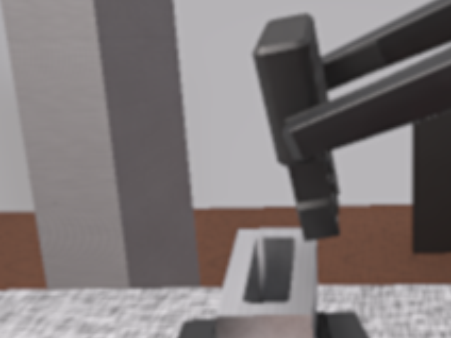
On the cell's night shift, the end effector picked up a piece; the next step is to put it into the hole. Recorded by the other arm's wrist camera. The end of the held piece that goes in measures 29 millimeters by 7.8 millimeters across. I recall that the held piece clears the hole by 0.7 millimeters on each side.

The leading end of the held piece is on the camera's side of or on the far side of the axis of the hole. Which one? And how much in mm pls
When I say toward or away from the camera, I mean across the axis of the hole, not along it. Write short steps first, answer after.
Leading end at (323, 214), hole at (271, 267)
Gap along the axis ≈ 5.2 mm
Pushed straight in, it lands at (323, 235)
Its miss has a component of 29.9 px away from the camera
Scale that way ≈ 1.99 px/mm
Offset = 29.9 / 1.99 = 15.0 mm
=> far side, 15.0 mm
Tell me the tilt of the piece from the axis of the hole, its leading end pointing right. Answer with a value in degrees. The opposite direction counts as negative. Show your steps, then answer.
Leading end at (323, 214)
30 mm back along its center line: (294, 80)
If it were straight, that would be at (320, 78)
The difference has a component of 25.7 px left
At about 4.91 px/mm, that's 25.7 / 4.91 = 5.2 mm
Its rear end leans asin(5.2 / 30) = 10° that way, so its leading end points right
=> 10
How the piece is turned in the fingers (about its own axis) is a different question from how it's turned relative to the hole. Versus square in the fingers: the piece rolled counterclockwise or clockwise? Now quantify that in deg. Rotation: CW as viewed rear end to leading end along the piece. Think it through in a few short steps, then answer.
Across its leading end, its midline runs from (305, 217) to (340, 211)
Square in the fingers, that would run from (305, 217) to (340, 211)
So it's rolled about 0°
=> 0 degrees
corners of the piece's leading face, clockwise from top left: (307, 195), (339, 190), (340, 235), (303, 242)
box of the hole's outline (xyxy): [241, 236, 296, 303]
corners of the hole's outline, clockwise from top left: (256, 236), (296, 236), (289, 303), (241, 303)
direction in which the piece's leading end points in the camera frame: [0.18, 0.86, 0.48]
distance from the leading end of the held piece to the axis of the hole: 18.9 mm
